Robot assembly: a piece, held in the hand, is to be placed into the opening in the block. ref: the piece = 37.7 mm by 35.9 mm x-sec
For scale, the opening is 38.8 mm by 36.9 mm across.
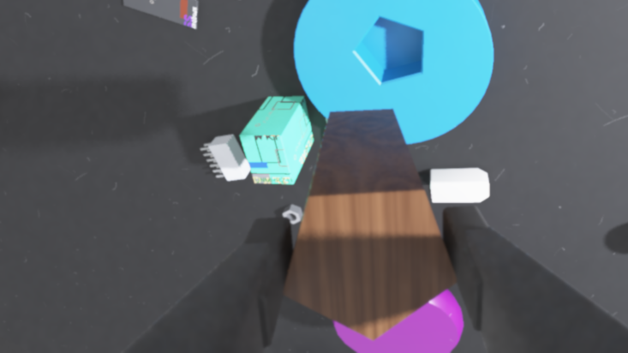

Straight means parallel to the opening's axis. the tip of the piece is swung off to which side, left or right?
left

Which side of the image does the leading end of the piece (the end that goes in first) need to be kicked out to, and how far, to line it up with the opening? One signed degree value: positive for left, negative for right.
-6°

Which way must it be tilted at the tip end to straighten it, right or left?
right

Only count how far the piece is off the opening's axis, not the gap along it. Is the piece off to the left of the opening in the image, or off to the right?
It's off to the left.

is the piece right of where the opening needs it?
no

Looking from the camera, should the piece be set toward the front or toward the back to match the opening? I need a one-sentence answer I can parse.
It should be set toward the front.

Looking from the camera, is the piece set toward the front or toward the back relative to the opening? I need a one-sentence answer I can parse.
It is set toward the back.

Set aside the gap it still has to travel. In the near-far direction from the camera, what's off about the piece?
It's too far from the camera.

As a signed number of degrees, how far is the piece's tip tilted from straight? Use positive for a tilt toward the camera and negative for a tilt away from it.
-19°

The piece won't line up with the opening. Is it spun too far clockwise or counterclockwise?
It's spun 19° too far counterclockwise.

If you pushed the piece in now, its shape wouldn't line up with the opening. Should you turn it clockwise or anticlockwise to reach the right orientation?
Turn it clockwise.
